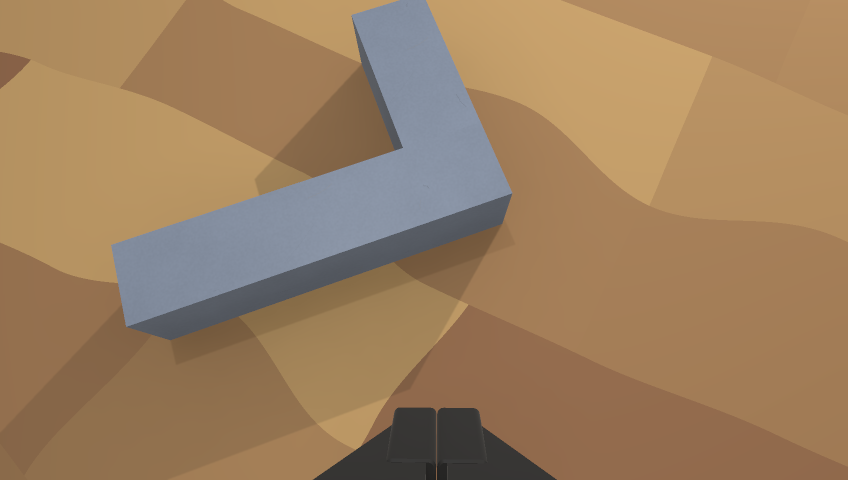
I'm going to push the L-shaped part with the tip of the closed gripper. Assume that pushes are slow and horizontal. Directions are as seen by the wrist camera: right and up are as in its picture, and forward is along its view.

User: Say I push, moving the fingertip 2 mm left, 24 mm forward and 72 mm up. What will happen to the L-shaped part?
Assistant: It slides, and turns counterclockwise by about 20° (seen from above).

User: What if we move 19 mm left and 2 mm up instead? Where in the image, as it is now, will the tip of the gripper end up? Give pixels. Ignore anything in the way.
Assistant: (362, 422)

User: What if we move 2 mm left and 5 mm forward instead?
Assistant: (427, 421)
